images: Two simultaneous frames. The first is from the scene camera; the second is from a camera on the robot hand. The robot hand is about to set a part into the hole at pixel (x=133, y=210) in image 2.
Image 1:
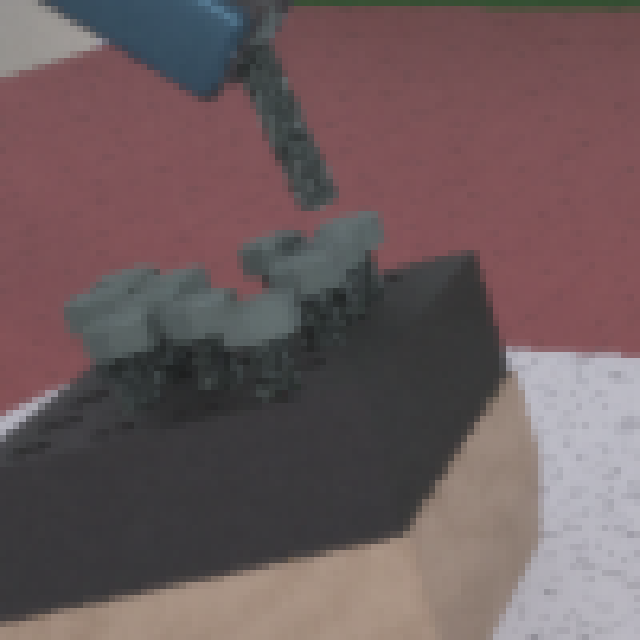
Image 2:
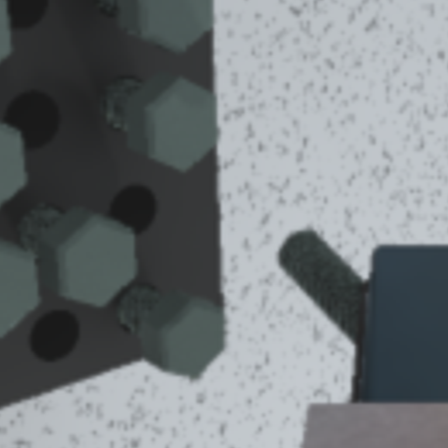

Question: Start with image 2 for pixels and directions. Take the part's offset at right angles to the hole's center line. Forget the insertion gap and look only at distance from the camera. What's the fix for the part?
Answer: Move it toward the camera.
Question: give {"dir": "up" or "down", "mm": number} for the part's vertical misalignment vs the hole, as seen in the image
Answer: {"dir": "up", "mm": 5.6}
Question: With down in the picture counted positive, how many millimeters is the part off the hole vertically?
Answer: -5.6 mm
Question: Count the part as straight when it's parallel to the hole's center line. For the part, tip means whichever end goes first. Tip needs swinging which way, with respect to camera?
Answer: Away from the camera.
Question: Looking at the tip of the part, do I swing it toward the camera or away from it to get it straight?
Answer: Away
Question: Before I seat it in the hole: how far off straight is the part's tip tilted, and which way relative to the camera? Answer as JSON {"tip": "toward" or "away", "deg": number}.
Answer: {"tip": "toward", "deg": 6}
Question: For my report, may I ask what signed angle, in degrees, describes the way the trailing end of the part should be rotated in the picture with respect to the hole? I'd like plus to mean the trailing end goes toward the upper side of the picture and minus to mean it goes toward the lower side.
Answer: +17°
